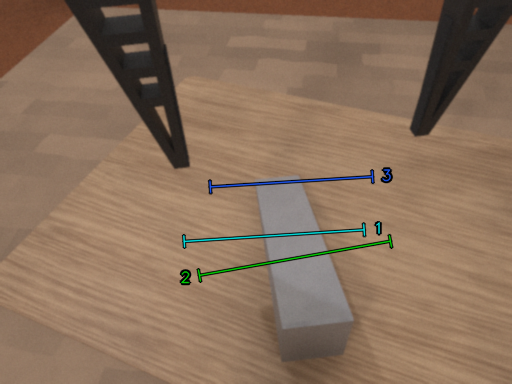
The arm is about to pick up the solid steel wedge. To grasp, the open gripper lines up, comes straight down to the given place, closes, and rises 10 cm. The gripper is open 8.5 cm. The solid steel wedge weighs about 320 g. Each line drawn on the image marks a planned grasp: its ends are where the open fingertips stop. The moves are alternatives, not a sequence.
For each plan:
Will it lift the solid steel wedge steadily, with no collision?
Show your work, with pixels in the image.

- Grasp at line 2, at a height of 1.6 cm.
Open fingertips: (199, 275) and (390, 241)
Way in: clear.
The fingers overlap it by 0.5 cm from their tips.
Width at the pads: 2.4 cm
Once gripped, the pads press on it about 5° from head-on.
Weight: about 320 g
Center of mass: (297, 266), 0.1 cm horizontally from the middle of where it's gripped
The pads can hold that.
Answer: Yes.

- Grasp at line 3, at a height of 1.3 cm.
Open fingertips: (210, 186) and (372, 176)
Way in: clear.
Between the pads: nothing. They close 0.5 cm short of it.
Answer: No.
